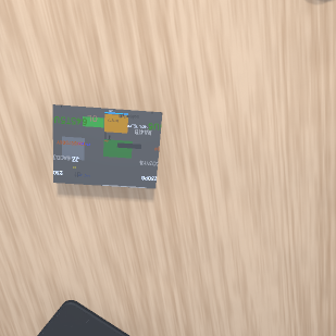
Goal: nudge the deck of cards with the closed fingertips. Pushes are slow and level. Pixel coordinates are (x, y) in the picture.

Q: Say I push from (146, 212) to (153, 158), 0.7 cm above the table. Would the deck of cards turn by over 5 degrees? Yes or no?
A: Yes
